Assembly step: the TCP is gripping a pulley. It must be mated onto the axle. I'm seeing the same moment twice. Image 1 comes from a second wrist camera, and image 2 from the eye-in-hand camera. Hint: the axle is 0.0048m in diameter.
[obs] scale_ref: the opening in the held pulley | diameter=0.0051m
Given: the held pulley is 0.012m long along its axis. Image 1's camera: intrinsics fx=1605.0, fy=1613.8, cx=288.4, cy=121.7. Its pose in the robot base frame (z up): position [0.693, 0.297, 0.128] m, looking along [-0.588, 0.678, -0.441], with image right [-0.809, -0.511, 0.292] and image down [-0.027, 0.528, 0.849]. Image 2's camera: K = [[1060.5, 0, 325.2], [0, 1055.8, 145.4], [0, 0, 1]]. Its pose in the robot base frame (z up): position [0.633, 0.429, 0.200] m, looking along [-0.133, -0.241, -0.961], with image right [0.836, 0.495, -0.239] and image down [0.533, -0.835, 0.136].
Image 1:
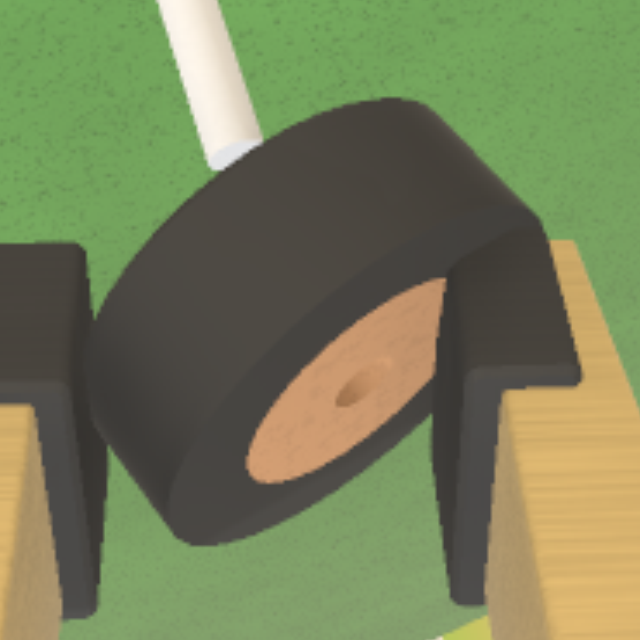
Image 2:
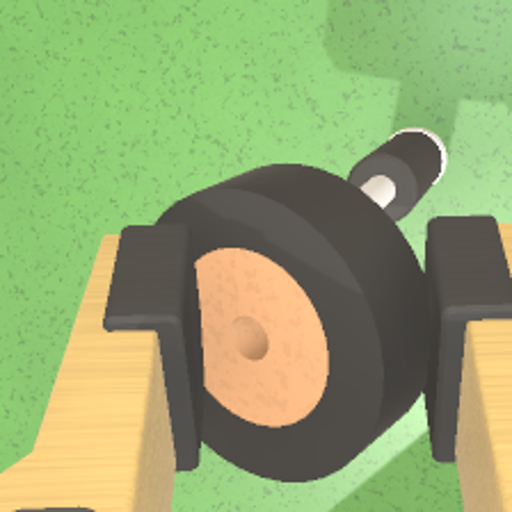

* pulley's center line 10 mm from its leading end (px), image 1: [349, 364]
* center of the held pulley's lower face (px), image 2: [311, 300]
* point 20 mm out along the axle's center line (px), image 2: [280, 282]
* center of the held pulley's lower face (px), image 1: [265, 265]
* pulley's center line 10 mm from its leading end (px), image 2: [259, 332]

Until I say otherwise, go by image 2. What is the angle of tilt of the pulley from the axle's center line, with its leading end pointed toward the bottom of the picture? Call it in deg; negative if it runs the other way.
-7

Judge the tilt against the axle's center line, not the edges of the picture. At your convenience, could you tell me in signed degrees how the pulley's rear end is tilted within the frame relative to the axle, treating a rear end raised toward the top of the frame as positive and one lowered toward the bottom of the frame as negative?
-7°
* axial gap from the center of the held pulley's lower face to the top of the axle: 11.3 mm
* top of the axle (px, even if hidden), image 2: [325, 241]

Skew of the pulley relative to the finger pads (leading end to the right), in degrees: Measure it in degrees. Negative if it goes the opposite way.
35
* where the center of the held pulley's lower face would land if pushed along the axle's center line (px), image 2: [333, 275]

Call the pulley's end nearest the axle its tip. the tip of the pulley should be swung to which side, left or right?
left

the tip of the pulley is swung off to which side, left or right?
right
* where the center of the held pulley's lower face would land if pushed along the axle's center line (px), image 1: [223, 133]

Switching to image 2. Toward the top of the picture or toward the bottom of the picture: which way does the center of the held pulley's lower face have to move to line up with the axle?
up

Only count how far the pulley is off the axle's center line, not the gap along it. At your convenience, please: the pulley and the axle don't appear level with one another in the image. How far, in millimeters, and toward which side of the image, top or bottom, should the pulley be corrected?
Toward the top, 4.4 mm
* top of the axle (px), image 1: [237, 156]

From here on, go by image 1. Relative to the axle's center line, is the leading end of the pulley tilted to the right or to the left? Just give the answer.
left
